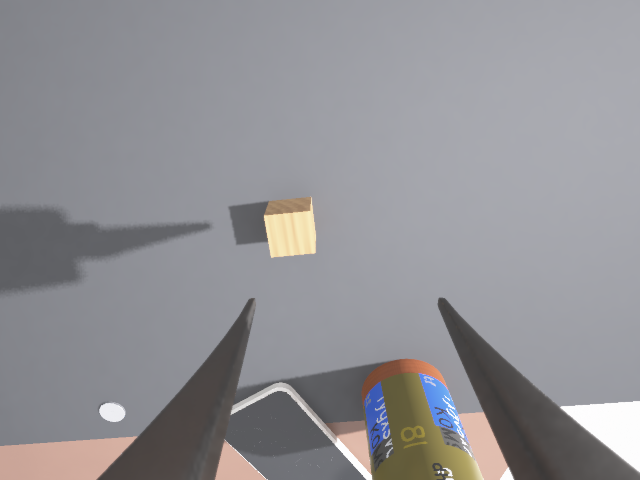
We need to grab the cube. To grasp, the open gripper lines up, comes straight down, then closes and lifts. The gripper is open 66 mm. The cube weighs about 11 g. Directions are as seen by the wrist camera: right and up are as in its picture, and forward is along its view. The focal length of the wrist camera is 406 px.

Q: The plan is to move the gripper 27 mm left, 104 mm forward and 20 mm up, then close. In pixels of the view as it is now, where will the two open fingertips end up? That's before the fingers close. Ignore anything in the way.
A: (238, 243) and (345, 243)

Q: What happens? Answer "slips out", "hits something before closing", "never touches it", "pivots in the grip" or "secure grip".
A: secure grip

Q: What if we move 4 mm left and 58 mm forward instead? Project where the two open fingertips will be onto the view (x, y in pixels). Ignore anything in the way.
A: (266, 284) and (397, 284)

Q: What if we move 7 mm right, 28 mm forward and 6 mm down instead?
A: (281, 306) and (434, 306)
